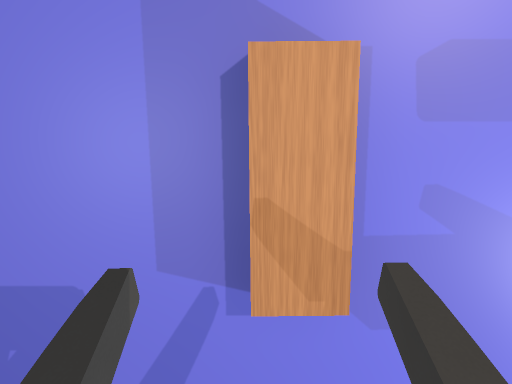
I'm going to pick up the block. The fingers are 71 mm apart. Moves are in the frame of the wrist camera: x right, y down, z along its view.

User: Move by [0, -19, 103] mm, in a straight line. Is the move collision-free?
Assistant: No.

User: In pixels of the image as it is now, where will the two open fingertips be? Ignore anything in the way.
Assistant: [194, 204] and [318, 202]

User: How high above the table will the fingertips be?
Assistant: 14 mm

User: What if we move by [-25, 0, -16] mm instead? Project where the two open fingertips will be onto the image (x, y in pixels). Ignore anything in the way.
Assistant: [12, 298] and [299, 292]

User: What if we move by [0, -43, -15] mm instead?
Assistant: [116, 126] and [400, 120]

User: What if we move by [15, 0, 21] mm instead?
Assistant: [198, 267] and [401, 263]

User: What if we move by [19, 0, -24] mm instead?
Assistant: [183, 309] and [499, 302]

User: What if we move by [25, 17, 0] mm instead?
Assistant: [221, 342] and [465, 336]

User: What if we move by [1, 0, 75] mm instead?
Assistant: [187, 245] and [330, 242]

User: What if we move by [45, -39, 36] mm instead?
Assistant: [281, 160] and [463, 156]
